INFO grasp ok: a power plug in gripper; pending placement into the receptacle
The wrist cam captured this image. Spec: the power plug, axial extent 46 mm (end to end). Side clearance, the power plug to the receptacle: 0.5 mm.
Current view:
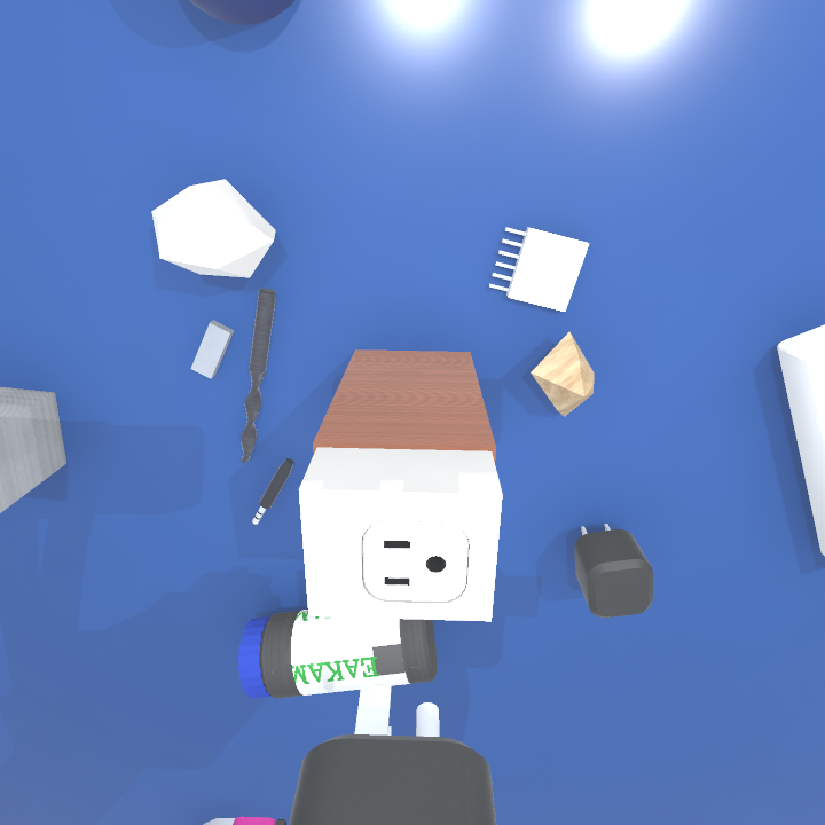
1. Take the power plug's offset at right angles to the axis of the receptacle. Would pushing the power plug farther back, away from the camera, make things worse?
Yes
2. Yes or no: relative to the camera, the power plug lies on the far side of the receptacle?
Yes
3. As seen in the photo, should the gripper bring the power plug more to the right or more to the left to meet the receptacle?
It should bring it more to the right.
